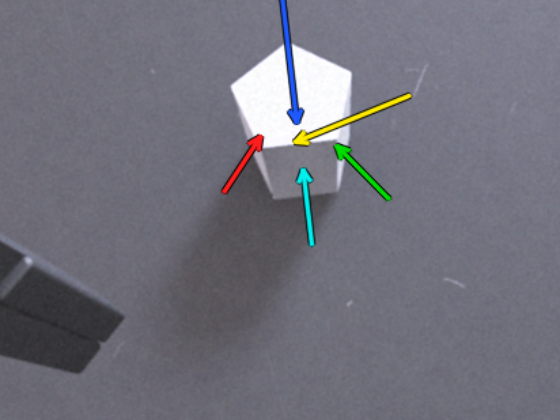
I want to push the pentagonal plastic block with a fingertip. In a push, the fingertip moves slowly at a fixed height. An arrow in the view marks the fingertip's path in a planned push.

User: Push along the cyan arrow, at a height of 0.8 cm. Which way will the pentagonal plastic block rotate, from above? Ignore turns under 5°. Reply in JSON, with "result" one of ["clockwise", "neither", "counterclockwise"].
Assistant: {"result": "neither"}
